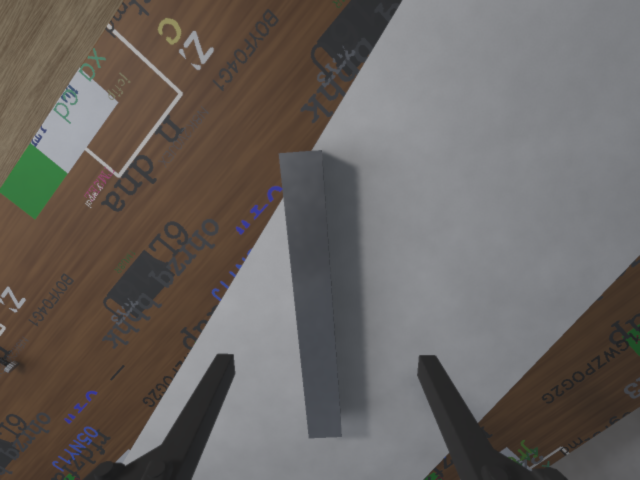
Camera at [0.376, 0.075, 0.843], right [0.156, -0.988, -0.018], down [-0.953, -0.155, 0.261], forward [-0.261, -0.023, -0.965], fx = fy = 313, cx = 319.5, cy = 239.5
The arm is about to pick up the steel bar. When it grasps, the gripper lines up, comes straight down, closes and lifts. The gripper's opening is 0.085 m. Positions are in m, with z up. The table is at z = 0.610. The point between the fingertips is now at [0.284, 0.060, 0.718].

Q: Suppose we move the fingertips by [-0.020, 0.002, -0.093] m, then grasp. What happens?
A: It's held firmly, and lifts cleanly.

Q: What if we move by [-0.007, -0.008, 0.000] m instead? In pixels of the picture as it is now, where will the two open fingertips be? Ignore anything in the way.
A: [250, 379] and [431, 381]

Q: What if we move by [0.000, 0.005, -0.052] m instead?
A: [250, 309] and [386, 310]
